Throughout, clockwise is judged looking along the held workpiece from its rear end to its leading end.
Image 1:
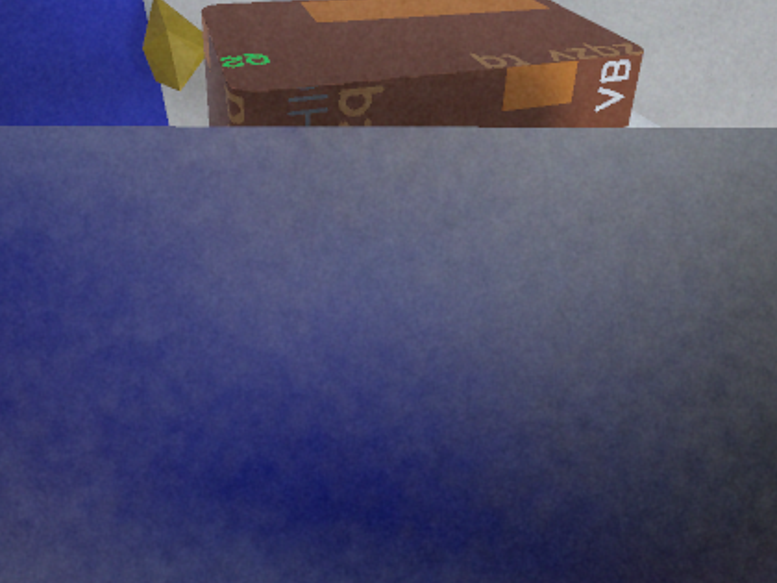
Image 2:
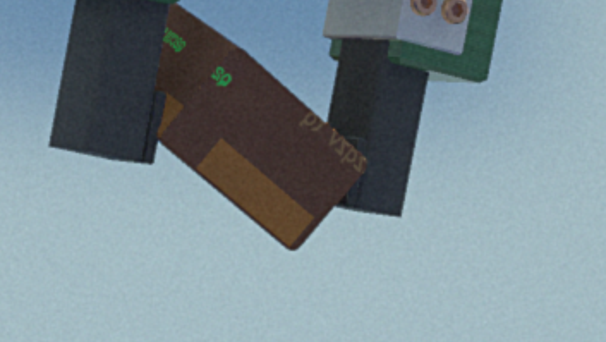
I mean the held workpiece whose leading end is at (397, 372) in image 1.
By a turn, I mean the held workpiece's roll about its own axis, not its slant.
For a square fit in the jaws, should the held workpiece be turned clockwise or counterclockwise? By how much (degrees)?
24° clockwise
